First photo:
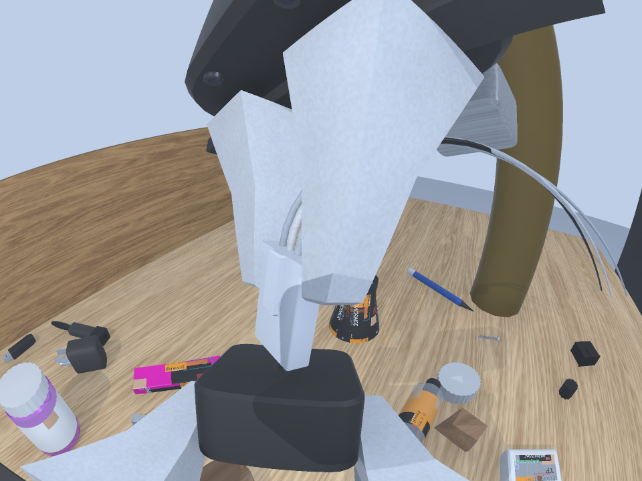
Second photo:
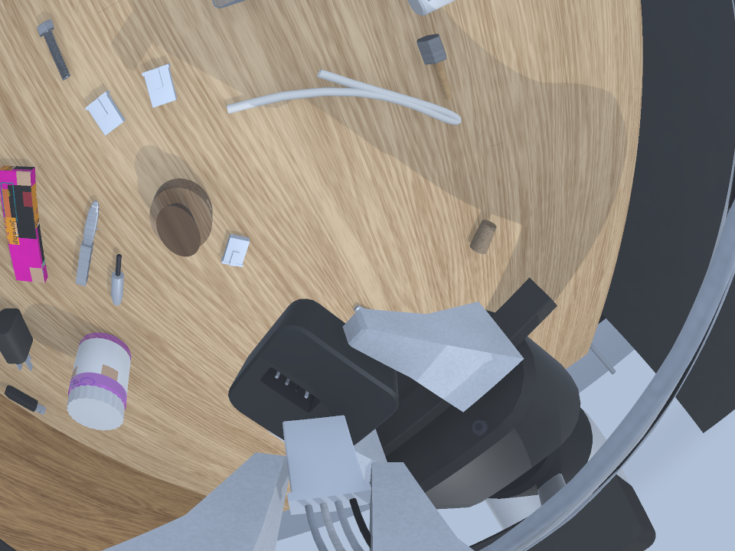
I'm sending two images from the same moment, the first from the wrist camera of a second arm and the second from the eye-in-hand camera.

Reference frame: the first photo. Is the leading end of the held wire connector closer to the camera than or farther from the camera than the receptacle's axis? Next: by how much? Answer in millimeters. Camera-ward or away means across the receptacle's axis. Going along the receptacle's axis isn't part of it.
Closer, 9 mm

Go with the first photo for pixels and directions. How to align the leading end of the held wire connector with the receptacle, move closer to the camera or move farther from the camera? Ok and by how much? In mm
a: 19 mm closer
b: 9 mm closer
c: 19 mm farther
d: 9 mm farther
d

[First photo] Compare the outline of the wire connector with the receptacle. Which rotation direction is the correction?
Clockwise

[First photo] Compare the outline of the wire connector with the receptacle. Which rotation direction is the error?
Counterclockwise

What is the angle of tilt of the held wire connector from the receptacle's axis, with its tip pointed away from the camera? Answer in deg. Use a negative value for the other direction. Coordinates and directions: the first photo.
16

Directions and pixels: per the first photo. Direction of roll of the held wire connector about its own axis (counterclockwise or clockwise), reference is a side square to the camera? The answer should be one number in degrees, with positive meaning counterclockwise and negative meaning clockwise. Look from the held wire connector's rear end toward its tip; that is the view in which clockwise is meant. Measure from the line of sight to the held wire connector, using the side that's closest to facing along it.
33

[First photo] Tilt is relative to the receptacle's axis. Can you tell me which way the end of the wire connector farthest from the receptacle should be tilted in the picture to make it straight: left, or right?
Left

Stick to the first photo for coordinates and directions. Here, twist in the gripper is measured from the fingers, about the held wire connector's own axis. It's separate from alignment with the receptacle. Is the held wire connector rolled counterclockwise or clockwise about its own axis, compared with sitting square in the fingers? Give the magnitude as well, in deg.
Clockwise, 1 degree

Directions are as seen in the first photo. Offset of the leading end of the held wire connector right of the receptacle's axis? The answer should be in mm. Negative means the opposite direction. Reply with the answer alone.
-2
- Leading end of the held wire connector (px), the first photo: [279, 350]
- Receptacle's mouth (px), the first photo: [288, 359]
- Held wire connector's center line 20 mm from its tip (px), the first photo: [291, 264]
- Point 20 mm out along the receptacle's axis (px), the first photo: [291, 279]
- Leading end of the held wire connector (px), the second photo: [314, 425]
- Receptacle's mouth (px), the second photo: [290, 390]
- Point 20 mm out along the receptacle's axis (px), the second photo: [270, 449]
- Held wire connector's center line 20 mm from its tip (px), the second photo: [328, 493]
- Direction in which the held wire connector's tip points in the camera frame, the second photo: [-0.25, -0.40, 0.88]
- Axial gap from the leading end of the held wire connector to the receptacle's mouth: 5 mm
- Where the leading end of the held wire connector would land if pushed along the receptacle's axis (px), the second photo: [316, 412]
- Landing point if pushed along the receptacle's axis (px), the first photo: [279, 371]

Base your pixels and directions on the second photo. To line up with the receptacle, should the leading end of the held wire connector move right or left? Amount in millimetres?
Left, 8 mm
